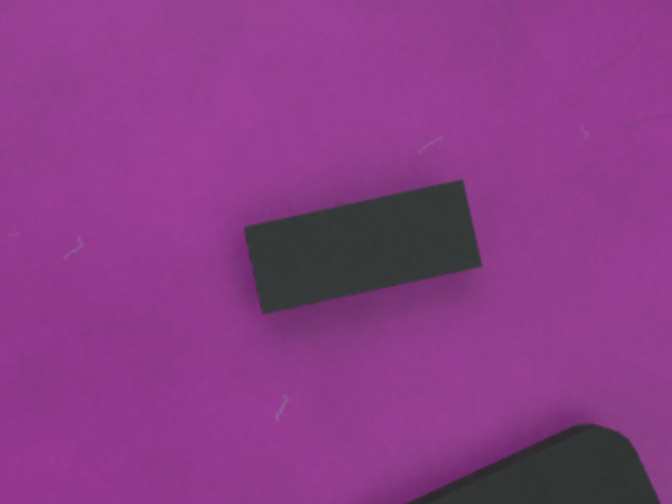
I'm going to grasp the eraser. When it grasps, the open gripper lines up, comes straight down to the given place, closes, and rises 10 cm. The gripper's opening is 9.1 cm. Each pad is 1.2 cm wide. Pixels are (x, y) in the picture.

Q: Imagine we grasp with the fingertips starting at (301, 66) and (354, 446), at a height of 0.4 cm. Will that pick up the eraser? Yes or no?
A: Yes
